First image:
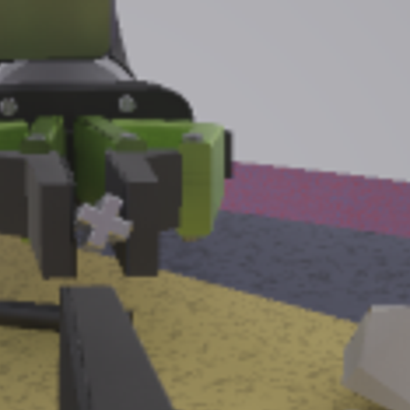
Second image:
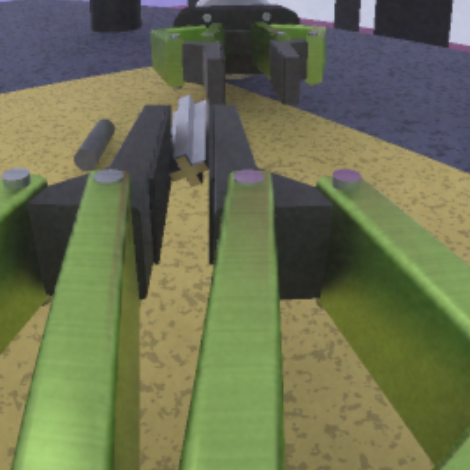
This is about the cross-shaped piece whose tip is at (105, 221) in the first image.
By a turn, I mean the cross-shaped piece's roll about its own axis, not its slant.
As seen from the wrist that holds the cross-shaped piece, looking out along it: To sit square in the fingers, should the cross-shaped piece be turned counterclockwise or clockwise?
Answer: Clockwise
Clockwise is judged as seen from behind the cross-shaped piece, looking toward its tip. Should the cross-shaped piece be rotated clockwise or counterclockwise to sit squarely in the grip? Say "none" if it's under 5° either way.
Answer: Clockwise
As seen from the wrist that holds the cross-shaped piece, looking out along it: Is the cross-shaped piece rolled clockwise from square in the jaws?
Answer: No
